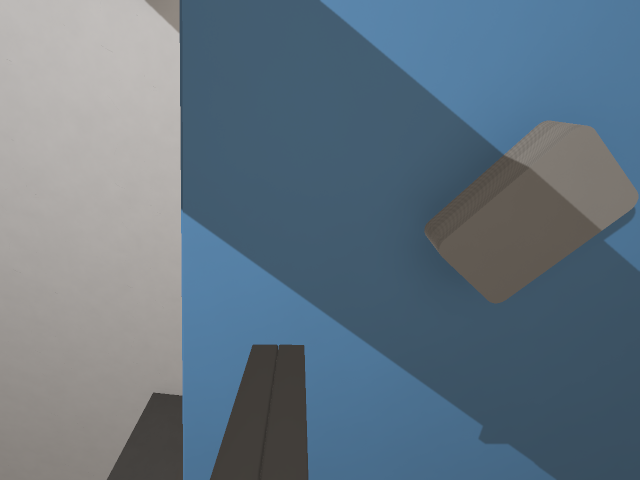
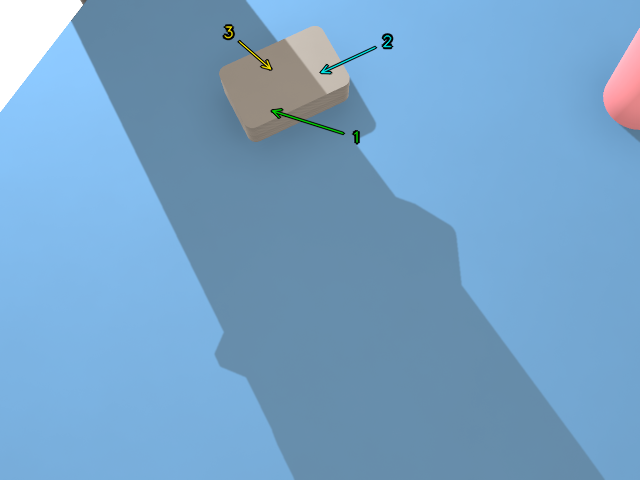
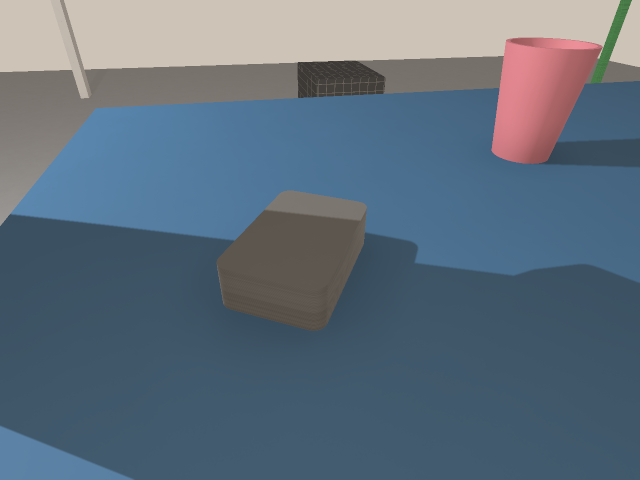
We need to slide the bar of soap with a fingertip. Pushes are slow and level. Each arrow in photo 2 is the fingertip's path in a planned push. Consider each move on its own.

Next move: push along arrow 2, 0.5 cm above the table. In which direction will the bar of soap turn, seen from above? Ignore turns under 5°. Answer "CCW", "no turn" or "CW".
no turn

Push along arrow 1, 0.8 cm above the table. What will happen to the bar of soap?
It slides, and turns clockwise by about 25° (seen from above).
